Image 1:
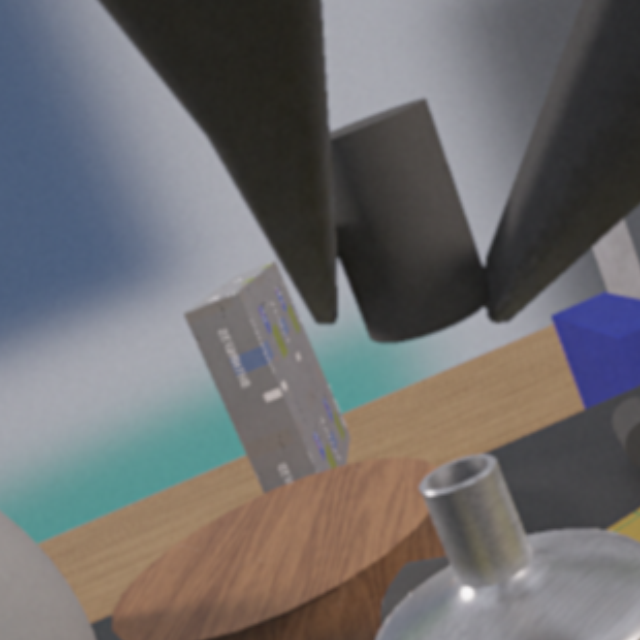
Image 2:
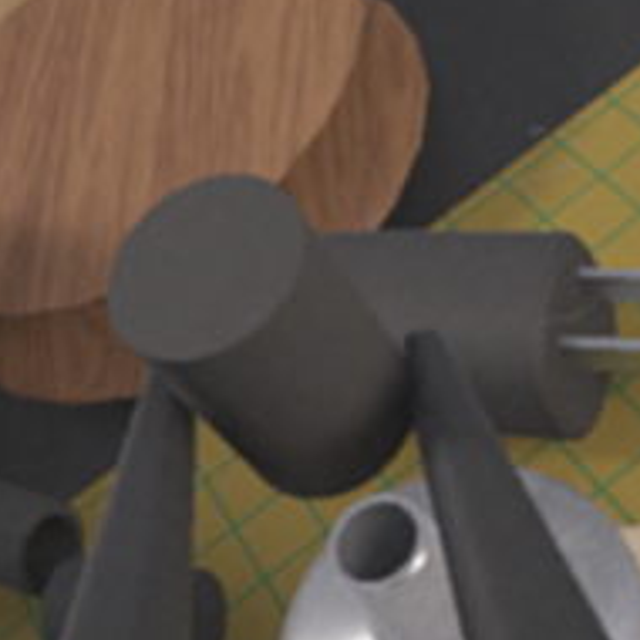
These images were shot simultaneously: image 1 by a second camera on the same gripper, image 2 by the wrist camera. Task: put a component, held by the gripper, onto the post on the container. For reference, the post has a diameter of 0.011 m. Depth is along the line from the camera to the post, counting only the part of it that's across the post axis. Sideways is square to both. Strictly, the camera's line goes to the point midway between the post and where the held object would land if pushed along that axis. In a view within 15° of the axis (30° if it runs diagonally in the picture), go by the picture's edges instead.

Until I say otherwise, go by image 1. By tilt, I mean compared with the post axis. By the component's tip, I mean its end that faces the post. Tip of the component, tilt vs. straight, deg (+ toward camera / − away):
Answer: -6°

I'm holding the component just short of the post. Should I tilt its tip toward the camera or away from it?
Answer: Toward the camera.

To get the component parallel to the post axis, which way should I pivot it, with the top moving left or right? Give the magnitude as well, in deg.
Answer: Left, 1 degree

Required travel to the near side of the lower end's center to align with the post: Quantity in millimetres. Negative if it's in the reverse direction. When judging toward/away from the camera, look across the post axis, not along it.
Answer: 0

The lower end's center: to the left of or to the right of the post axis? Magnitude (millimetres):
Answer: Right, 4 mm

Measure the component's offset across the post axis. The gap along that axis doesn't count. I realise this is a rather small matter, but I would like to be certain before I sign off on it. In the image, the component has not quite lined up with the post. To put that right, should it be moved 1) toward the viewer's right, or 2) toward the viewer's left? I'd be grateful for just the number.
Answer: 2
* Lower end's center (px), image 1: (430, 316)
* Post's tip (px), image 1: (457, 472)
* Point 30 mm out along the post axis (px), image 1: (373, 264)
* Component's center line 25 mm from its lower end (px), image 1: (362, 128)
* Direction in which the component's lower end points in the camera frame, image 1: [0.35, 0.89, 0.30]
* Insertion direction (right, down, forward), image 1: [0.37, 0.91, 0.19]
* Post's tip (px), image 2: (376, 541)
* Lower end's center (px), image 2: (329, 413)
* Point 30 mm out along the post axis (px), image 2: (240, 374)
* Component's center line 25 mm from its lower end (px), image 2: (207, 267)
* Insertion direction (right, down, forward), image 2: [0.44, 0.64, 0.63]
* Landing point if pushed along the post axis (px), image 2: (417, 527)
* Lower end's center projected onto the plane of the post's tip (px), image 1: (487, 460)
